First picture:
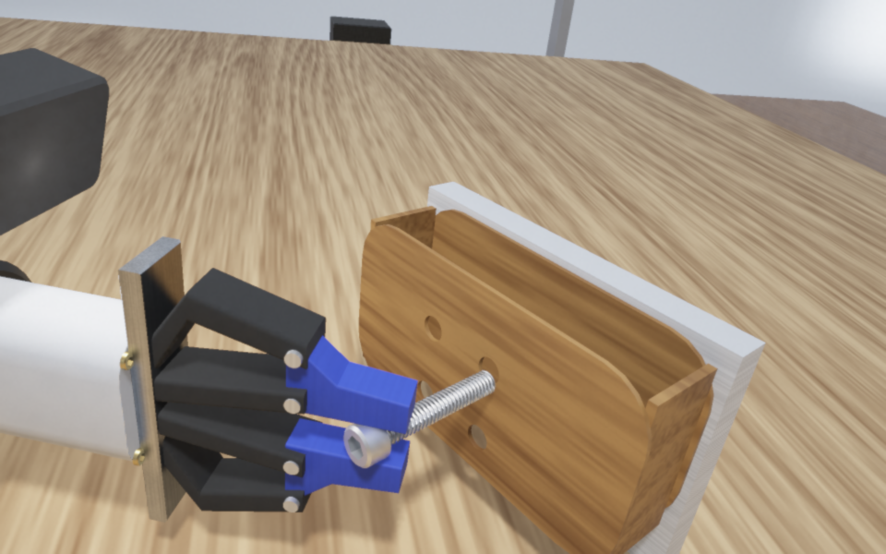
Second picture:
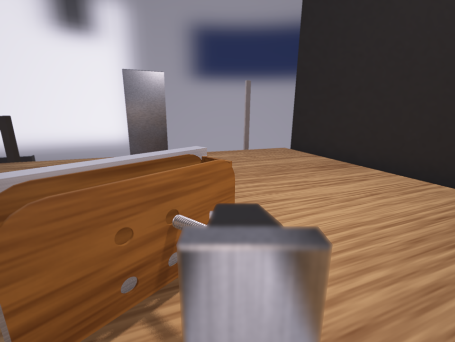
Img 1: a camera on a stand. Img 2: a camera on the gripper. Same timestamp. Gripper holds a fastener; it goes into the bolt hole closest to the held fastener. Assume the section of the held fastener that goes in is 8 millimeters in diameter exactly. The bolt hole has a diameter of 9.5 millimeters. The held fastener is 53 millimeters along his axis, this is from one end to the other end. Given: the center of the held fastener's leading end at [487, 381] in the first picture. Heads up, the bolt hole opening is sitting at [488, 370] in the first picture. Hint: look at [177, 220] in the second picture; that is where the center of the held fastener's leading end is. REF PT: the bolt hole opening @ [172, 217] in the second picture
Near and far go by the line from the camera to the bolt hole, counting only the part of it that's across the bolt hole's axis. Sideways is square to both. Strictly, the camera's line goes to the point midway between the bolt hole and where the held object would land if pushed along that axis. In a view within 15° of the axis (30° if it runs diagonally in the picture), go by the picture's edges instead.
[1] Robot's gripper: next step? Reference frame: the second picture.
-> Tilt the fastener's tail end 2° toward the bottom of the picture, pivoting on its leading end. Move the fastener 0.8 mm toward the top of the picture and 2.9 mm nearer to the camera. Then push it straight in.
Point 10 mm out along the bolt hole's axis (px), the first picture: [465, 381]
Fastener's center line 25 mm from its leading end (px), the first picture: [430, 410]
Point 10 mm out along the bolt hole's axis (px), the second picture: [183, 222]
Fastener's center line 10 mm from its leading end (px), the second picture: [188, 225]
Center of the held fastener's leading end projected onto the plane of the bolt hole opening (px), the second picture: [175, 219]
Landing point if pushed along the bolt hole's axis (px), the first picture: [491, 379]
